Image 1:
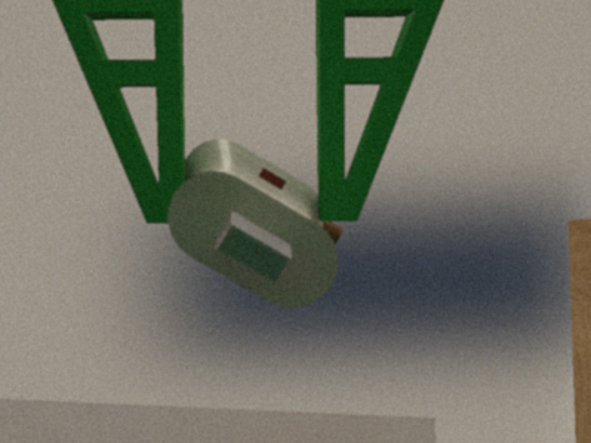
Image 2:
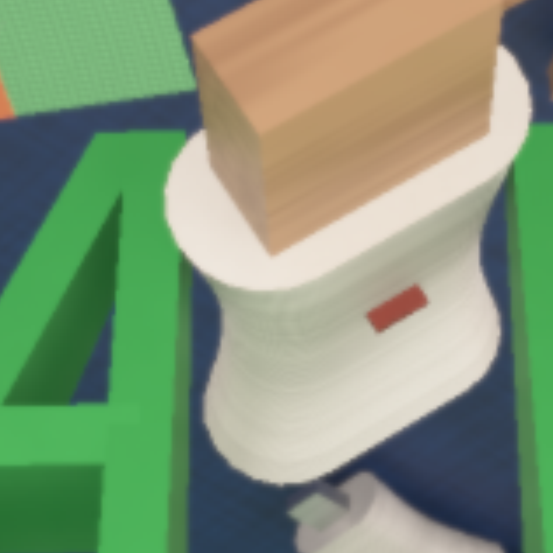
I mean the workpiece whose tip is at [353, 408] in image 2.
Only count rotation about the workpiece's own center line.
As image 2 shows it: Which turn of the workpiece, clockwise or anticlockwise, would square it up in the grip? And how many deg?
31° clockwise

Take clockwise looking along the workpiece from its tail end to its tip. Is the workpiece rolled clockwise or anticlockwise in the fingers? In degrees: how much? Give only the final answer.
31° anticlockwise

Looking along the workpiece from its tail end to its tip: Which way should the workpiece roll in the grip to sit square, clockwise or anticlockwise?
clockwise
